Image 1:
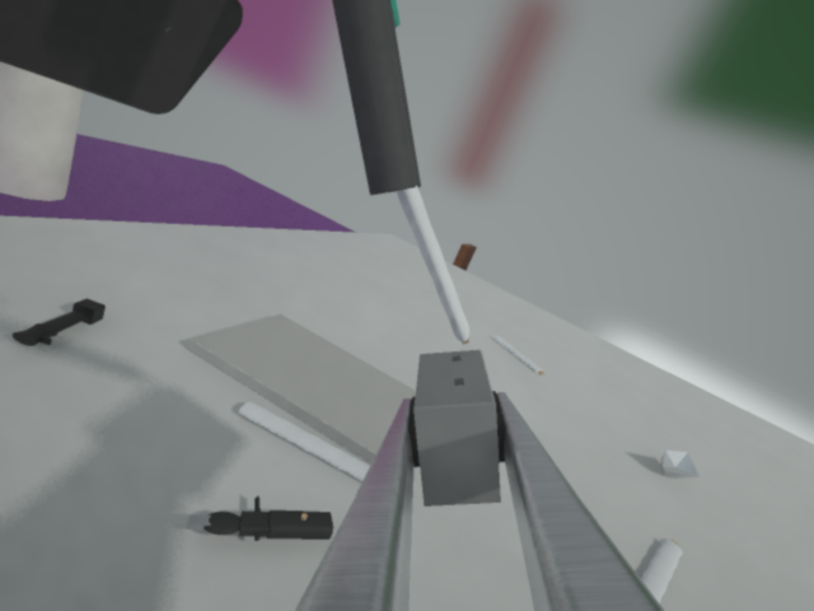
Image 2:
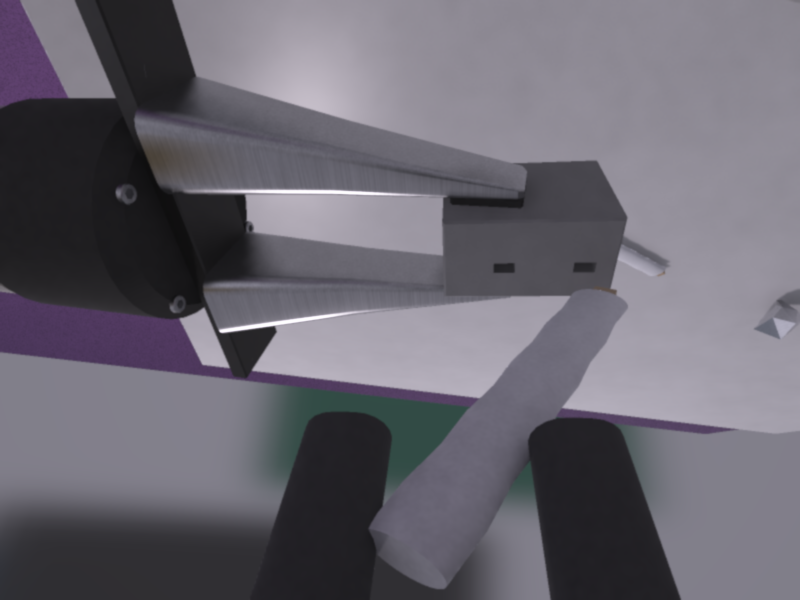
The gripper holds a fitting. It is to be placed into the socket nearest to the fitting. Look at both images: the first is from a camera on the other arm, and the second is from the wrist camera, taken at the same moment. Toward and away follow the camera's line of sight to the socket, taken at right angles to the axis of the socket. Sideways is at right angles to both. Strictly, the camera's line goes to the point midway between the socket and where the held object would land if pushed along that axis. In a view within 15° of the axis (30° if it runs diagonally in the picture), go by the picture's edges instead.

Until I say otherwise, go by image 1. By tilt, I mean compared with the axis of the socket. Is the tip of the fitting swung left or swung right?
It's swung right.
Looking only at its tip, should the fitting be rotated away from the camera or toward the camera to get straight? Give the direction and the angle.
Toward the camera, 30°
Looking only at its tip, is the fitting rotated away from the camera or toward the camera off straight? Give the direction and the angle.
Away from the camera, 30°
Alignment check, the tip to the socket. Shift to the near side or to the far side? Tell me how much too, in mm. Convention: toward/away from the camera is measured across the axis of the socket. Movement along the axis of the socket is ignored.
4 mm to the near side
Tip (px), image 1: x=464, y=338
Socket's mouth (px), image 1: x=456, y=358
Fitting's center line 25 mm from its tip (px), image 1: x=444, y=285
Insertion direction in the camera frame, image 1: [0.09, 0.96, 0.25]
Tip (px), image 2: x=605, y=292
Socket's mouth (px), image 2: x=584, y=267
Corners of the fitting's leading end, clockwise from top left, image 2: x=595, y=285, x=617, y=289, x=615, y=299, x=594, y=295
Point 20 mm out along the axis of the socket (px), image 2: x=605, y=326
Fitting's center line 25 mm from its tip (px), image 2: x=569, y=340
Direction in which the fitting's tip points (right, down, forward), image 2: [0.58, -0.36, 0.73]
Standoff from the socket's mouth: 5 mm
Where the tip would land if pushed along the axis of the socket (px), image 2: x=600, y=279
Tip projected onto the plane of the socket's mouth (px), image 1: x=465, y=353
